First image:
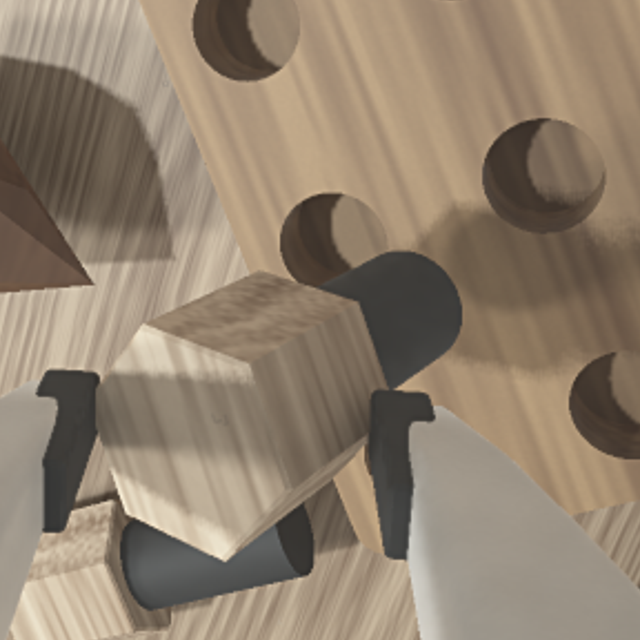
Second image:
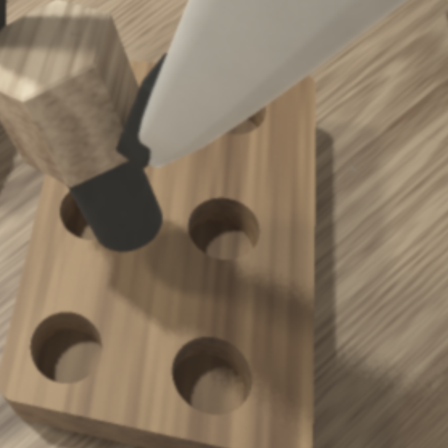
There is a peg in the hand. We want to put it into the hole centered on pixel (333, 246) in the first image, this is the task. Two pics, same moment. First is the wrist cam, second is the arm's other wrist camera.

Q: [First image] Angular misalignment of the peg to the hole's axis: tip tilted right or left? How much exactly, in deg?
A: Right, 17°
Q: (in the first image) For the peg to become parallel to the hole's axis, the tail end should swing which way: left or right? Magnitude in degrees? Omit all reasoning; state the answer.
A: Right, 17°
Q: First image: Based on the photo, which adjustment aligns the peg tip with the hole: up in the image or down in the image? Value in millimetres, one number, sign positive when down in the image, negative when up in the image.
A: -3.7
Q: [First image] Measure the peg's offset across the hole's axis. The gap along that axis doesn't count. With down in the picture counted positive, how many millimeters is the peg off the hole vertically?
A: 3.7 mm
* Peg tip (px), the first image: (406, 307)
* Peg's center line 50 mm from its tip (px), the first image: (208, 427)
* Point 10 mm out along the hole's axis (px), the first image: (319, 263)
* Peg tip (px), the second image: (127, 221)
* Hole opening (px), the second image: (91, 210)
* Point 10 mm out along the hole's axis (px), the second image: (89, 191)
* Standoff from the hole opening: 14.2 mm
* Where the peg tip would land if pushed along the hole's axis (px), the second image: (128, 247)
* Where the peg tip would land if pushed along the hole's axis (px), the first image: (420, 278)
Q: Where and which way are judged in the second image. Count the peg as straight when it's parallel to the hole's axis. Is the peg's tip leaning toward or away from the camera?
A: It's leaning toward the camera.
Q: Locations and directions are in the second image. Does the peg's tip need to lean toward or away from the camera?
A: It needs to lean away from the camera.
